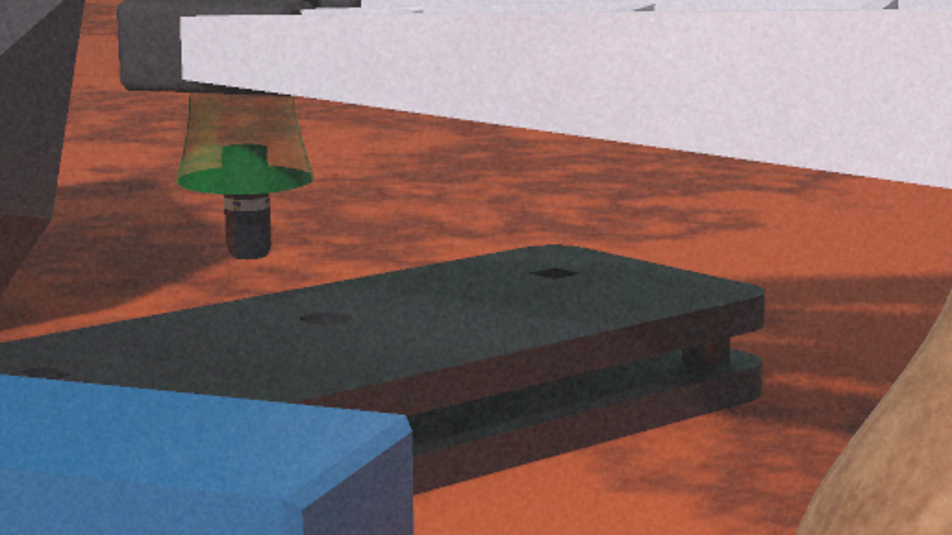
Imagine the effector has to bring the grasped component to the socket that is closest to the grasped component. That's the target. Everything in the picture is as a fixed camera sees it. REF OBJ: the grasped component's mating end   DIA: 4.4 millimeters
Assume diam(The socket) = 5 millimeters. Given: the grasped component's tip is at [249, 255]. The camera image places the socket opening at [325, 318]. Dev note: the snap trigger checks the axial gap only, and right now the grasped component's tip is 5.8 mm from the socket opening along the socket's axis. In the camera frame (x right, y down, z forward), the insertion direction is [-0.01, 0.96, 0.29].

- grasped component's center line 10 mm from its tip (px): [244, 152]
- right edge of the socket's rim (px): [351, 317]
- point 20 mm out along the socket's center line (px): [320, 110]
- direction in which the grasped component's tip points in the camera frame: [-0.01, 0.94, 0.33]
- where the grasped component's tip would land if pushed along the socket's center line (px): [251, 313]
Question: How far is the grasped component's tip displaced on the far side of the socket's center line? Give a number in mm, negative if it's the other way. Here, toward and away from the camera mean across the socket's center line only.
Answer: 3
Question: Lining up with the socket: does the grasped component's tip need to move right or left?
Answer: right
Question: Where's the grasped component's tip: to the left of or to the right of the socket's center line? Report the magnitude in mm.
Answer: 7 mm left
